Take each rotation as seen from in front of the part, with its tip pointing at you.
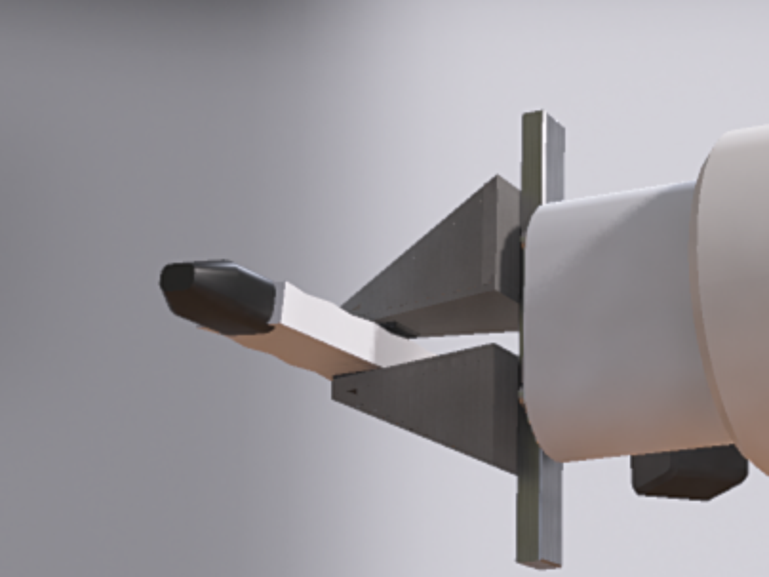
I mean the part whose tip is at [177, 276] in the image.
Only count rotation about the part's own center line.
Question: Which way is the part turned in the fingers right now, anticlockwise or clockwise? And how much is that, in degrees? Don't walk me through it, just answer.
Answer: 5° clockwise
